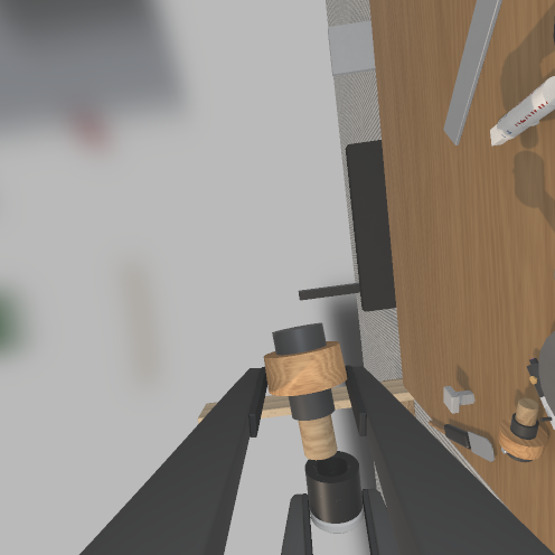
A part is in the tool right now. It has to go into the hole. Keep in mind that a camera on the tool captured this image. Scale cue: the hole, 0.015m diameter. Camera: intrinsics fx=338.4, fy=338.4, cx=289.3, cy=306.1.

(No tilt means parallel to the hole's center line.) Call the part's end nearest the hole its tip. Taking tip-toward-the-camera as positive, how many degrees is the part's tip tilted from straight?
7 degrees
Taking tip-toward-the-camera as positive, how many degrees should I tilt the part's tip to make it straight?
-7 degrees
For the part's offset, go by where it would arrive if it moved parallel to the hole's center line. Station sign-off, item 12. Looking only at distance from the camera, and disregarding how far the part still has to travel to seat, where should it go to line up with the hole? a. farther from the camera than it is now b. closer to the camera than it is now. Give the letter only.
a
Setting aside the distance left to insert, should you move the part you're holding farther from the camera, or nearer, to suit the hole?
Farther
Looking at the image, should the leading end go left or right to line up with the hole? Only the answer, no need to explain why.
Right
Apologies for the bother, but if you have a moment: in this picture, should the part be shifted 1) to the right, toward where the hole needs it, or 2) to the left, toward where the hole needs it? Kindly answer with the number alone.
1
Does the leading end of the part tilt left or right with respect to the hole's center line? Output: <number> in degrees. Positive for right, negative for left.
5
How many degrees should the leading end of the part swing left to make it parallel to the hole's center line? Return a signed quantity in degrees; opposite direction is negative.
5
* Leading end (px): [321, 452]
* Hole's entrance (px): [331, 465]
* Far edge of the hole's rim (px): [330, 456]
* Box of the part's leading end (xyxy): [305, 445, 336, 460]
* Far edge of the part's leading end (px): [320, 445]
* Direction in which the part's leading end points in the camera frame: [0.19, 0.98, -0.01]
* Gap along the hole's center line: 9.9 mm
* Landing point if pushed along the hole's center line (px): [323, 473]
